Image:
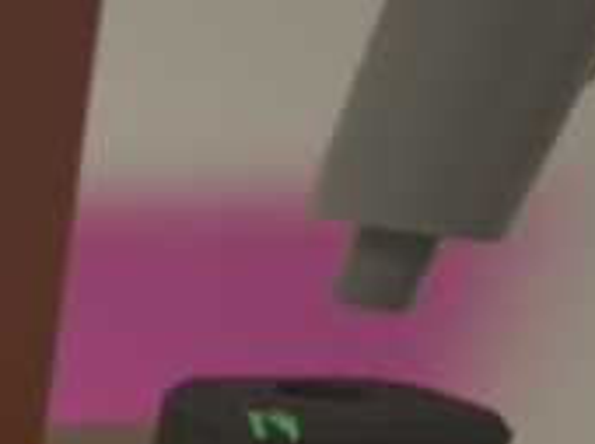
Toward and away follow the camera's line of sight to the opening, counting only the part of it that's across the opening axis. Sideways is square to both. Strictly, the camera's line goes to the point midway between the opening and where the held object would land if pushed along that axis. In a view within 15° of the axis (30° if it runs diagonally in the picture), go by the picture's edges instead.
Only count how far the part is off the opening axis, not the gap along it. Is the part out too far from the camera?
Yes

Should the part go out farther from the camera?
No

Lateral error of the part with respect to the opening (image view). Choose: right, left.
Right

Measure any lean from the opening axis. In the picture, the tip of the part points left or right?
left

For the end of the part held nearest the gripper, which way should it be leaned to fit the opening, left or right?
left

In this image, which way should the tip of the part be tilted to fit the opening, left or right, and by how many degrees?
Right, 7 degrees
